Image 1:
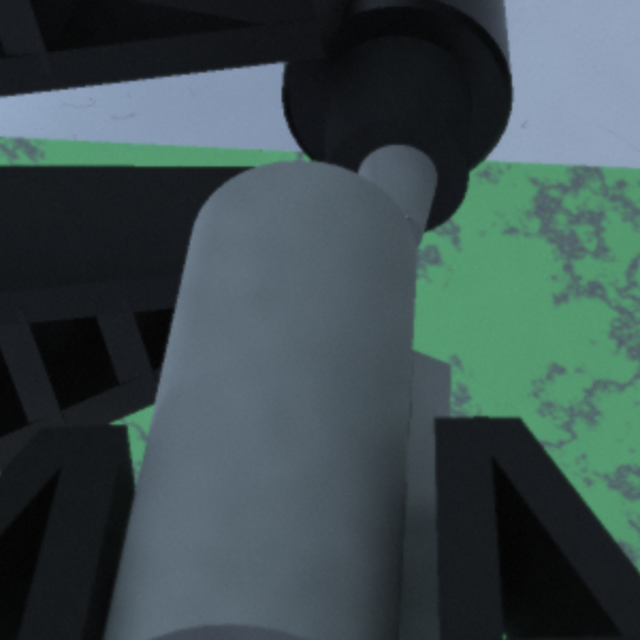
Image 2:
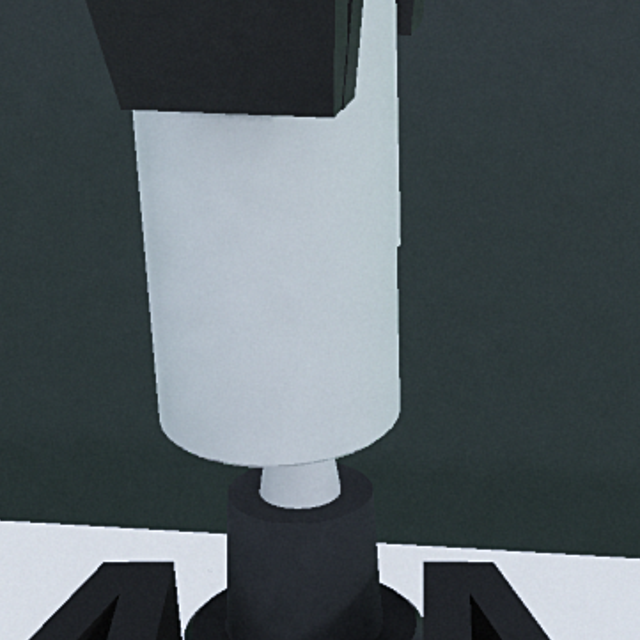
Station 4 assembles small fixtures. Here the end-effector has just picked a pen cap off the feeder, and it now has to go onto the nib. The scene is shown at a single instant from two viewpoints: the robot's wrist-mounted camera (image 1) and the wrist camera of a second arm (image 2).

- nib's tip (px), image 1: (397, 235)
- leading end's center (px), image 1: (304, 254)
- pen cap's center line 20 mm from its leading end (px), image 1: (276, 461)
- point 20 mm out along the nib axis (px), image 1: (398, 440)
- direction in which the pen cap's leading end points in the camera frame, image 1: [0.02, -0.56, 0.83]
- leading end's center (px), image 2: (280, 414)
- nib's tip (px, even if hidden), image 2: (297, 396)
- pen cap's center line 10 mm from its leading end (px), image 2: (272, 257)
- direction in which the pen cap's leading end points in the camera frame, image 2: [0.01, 0.90, 0.43]
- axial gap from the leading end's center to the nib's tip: 1.3 mm
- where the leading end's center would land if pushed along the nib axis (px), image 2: (281, 434)
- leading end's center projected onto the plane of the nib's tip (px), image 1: (304, 242)
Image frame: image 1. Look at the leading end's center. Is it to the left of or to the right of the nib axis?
left
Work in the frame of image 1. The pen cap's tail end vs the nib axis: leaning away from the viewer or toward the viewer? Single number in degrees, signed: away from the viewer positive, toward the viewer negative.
-0.2
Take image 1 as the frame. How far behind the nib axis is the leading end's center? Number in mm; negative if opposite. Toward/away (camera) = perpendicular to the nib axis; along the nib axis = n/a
+0.8
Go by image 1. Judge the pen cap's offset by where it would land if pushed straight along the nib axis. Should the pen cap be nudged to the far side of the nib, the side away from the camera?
No
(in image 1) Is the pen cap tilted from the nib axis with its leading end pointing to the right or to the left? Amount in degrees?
2.2 deg right
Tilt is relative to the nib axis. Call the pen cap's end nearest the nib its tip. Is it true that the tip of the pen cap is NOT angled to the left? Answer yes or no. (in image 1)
yes
